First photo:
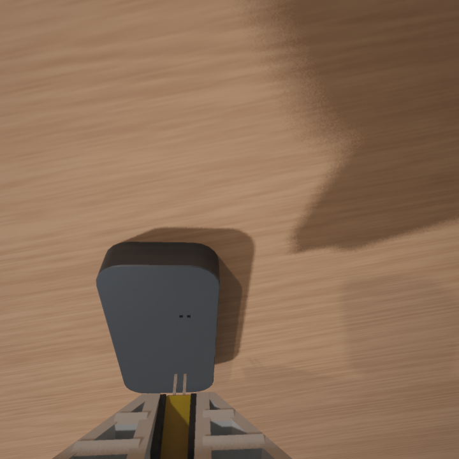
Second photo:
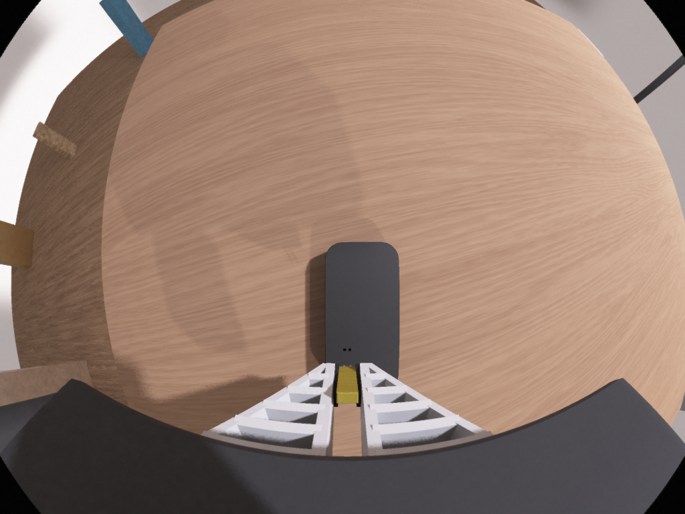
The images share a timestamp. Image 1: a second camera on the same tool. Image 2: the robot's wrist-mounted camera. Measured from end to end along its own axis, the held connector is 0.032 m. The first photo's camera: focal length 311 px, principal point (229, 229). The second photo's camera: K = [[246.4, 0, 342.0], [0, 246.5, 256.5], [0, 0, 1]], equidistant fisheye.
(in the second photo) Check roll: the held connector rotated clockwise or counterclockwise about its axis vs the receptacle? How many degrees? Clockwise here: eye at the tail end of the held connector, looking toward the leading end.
Can't tell exactly from this view: somewhere between 26.0° clockwise and 10.0° counterclockwise. A closer look or another angle would help.
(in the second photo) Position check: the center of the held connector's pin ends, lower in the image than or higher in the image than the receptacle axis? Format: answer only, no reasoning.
Lower
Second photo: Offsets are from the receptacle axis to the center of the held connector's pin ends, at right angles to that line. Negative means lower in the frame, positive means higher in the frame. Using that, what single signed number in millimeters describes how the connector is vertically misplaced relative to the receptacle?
-2.0 mm
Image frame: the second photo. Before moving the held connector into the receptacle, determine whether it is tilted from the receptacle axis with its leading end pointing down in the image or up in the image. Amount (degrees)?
0.0°
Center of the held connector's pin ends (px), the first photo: (180, 374)
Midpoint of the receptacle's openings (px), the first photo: (185, 316)
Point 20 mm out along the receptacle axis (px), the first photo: (181, 376)
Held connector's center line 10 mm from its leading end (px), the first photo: (177, 414)
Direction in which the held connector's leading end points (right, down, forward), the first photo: [-0.06, -0.61, 0.79]
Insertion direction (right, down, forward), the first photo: [-0.06, -0.61, 0.79]
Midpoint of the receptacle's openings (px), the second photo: (347, 349)
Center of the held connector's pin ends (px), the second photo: (347, 365)
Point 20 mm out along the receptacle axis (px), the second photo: (347, 360)
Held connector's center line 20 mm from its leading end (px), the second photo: (347, 383)
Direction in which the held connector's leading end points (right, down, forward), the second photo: [0.02, 0.14, 0.99]
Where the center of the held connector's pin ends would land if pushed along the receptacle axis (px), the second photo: (347, 353)
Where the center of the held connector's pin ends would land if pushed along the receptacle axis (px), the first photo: (184, 312)
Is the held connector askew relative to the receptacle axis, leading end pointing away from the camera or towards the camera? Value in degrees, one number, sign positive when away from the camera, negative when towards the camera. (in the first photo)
0.0
